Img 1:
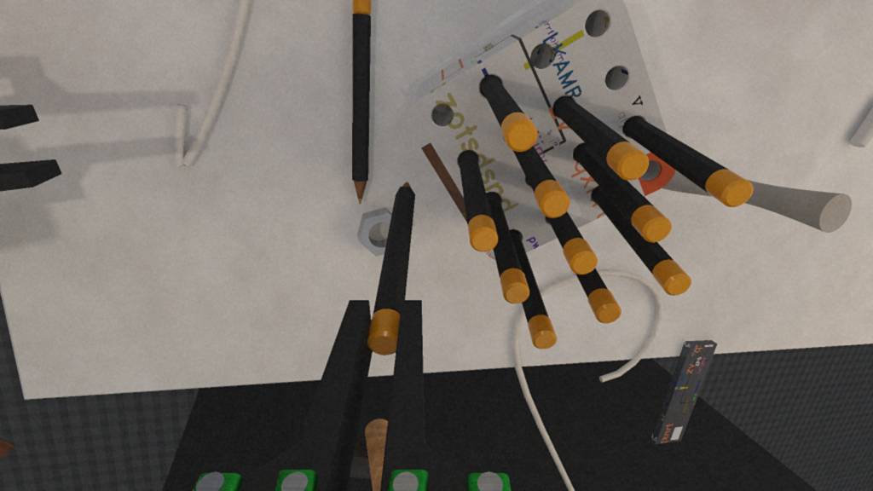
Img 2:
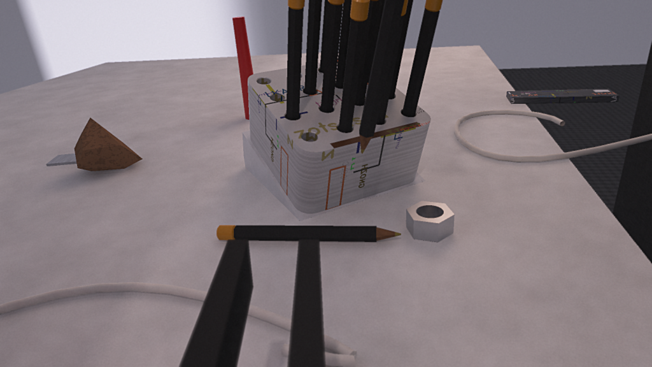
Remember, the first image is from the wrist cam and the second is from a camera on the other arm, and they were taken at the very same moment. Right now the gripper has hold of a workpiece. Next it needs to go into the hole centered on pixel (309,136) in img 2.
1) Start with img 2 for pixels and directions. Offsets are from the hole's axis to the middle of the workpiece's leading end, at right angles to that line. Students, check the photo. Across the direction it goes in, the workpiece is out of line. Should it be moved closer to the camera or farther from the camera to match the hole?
Farther
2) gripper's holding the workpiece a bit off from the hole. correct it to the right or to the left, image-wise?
to the left
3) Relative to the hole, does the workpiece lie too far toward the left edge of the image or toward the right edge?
It lies too far toward the right edge.
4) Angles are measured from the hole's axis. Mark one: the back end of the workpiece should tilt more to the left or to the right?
left
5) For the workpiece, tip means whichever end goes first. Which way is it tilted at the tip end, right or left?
left
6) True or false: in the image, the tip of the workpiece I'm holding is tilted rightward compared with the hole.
False
